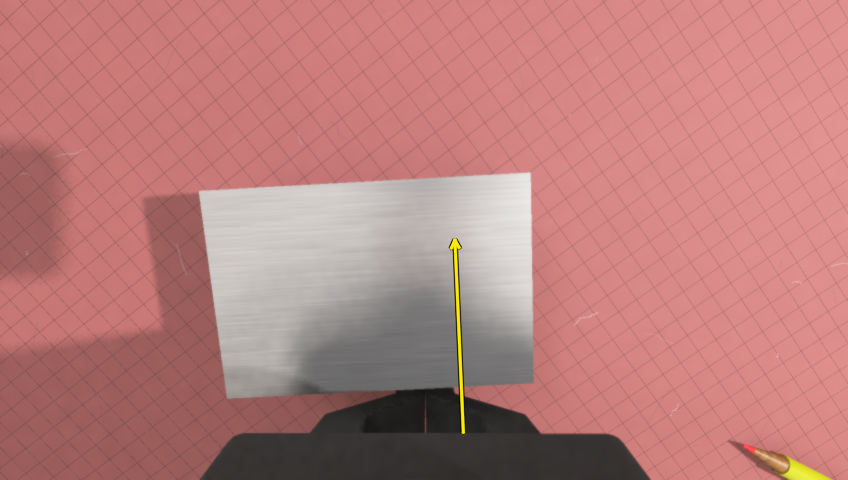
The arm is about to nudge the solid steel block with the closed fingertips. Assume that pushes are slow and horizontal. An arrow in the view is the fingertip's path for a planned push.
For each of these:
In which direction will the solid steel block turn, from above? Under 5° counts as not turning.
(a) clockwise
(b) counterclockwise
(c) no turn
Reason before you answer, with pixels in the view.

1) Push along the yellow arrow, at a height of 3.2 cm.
Center of mass: [381, 270]
Path: [463, 432] to [454, 240]
Looking along the push, its line passes 2.3 cm right of the center of mass.
Pushing on the right turns it counterclockwise.
Answer: b
